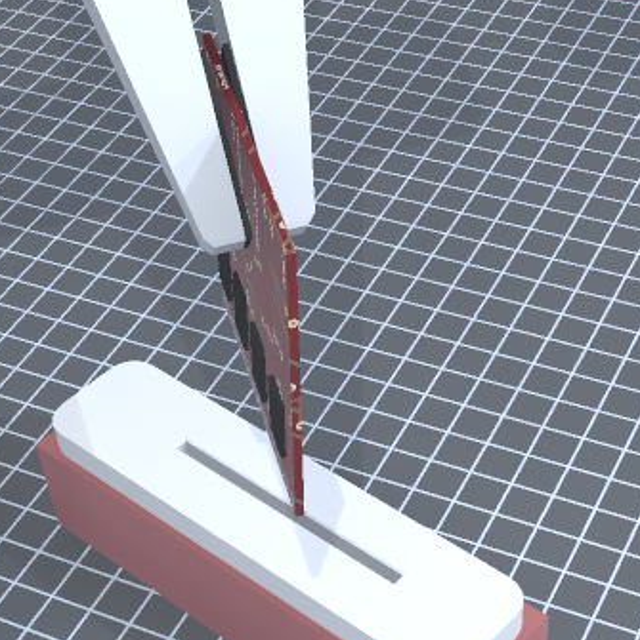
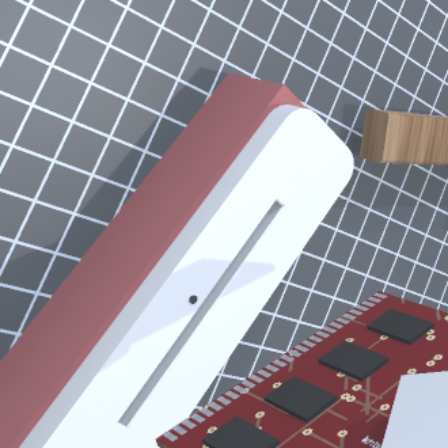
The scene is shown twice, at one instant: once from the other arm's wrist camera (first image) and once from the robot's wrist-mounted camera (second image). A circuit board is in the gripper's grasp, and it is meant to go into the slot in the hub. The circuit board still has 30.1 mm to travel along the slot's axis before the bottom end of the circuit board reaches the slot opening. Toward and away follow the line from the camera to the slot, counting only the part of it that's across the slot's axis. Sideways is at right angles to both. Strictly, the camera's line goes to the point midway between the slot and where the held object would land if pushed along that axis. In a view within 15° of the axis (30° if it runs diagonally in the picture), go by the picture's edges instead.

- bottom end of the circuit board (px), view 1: (261, 401)
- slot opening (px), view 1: (284, 507)
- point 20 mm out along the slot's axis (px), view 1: (275, 437)
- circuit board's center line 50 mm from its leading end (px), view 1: (248, 187)
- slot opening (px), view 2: (205, 308)
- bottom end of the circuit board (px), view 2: (280, 359)
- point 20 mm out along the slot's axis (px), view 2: (253, 335)
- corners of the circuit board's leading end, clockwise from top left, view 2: (159, 435), (375, 292), (376, 298), (161, 442)
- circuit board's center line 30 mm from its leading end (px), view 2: (379, 403)
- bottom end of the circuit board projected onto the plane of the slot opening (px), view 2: (206, 315)
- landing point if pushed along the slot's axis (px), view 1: (275, 508)
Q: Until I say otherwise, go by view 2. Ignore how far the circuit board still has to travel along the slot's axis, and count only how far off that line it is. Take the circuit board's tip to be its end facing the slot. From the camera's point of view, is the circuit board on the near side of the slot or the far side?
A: The far side.
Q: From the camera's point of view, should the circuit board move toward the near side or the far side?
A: Toward the near side.
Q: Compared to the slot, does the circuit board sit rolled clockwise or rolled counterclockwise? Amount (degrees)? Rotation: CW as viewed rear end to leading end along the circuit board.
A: clockwise, 33.3°
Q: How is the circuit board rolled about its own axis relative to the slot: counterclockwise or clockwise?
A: clockwise
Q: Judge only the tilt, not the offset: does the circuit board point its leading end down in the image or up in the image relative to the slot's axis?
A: down
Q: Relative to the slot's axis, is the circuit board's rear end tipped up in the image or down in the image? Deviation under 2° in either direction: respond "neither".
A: up
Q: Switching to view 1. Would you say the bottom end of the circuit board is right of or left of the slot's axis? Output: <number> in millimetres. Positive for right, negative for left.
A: -2
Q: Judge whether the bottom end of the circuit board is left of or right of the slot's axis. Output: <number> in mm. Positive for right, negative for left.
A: -2
